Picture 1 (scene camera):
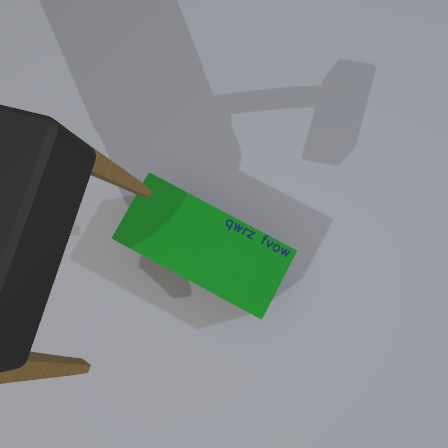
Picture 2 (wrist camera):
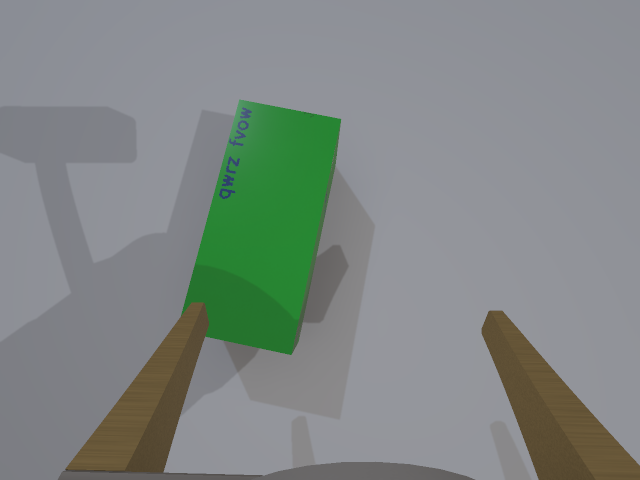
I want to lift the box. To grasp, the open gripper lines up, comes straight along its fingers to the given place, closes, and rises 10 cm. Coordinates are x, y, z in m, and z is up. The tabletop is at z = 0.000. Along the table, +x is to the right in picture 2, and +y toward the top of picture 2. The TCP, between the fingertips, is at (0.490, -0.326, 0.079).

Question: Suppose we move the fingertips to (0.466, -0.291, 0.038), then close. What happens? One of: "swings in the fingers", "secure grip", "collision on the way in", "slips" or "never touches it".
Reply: secure grip

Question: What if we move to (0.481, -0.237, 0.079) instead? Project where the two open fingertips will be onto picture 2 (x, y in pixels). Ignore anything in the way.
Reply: (199, 87) and (445, 94)

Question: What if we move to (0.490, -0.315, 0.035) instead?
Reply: (236, 287) and (441, 293)
